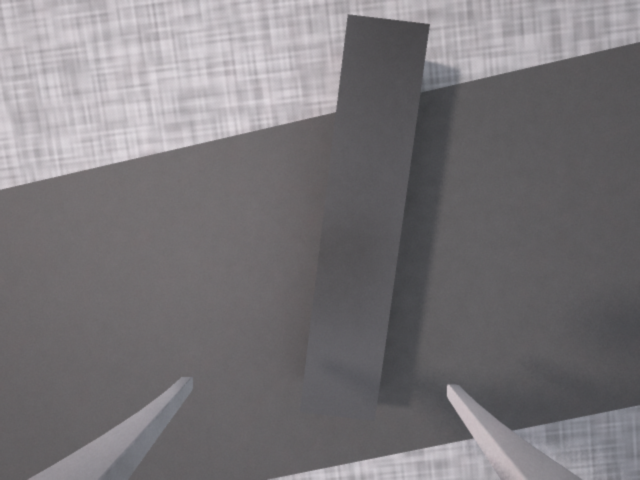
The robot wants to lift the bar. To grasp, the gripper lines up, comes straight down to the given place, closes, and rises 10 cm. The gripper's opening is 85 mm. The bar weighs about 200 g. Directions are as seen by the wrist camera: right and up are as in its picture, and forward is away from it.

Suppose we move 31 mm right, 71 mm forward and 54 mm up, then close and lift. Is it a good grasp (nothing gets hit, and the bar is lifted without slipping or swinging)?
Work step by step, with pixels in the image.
Open fingertips: (298, 230) and (451, 233)
Their height above the table: 8 mm
Way in: clear.
The fingers overlap it by 22 mm from their tips.
Width at the pads: 38 mm
Once gripped, the pads press on it head-on.
Weight: about 200 g
Center of mass: (358, 226), 3 mm horizontally from the middle of where it's gripped
The pads can hold that.
Answer: Yes.

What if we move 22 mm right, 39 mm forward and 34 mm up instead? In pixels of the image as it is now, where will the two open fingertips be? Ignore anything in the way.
(275, 270) and (462, 274)

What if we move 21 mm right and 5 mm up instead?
(257, 368) and (511, 376)
